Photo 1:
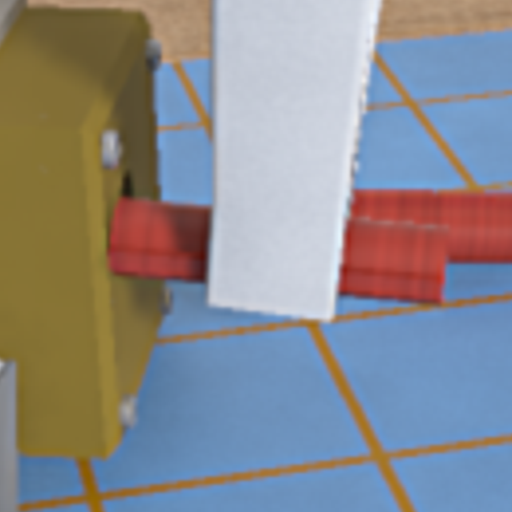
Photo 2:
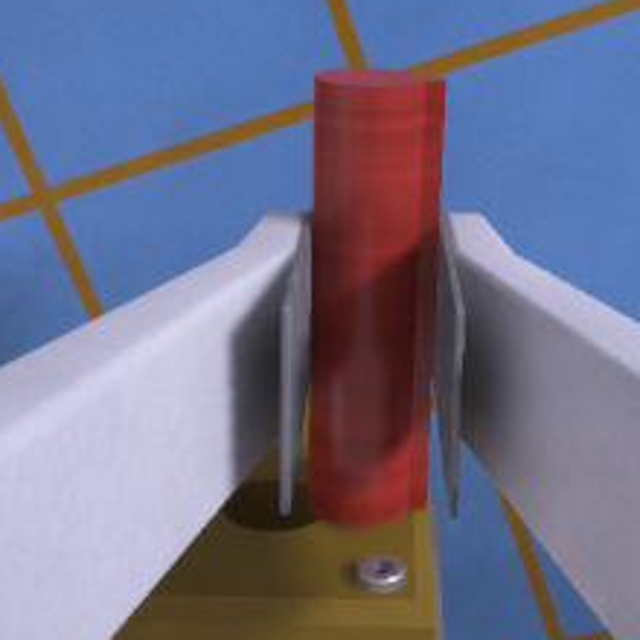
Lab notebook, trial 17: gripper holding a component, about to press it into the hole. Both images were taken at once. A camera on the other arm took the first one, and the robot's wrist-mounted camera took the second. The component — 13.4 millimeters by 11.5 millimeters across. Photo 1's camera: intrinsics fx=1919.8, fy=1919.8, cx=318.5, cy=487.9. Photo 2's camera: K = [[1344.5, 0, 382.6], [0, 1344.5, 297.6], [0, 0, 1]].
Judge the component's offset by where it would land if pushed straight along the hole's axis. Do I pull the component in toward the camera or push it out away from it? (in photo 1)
Push it out away from the camera, 8.6 mm.
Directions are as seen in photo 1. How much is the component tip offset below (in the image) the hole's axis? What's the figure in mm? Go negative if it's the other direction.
3.9
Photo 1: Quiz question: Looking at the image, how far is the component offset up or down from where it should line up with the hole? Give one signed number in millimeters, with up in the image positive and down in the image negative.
-3.9 mm
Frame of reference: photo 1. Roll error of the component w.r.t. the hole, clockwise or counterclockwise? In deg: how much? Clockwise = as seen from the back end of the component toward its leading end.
0 degrees
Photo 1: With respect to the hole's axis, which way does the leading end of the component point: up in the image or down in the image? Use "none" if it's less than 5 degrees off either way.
none
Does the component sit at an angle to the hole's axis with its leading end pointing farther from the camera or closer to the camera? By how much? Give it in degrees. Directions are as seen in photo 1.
Closer, 1 degree
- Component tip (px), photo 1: (118, 236)
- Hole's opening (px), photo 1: (127, 210)
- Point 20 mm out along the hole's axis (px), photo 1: (258, 215)
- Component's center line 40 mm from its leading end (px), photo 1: (390, 261)
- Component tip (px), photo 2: (358, 502)
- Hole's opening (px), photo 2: (275, 502)
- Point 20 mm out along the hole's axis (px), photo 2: (273, 340)
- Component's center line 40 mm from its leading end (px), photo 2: (368, 154)
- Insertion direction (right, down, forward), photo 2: [-0.02, 0.93, 0.37]
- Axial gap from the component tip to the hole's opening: 0.4 mm
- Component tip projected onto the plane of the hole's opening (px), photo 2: (358, 505)
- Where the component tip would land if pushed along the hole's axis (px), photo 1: (115, 236)
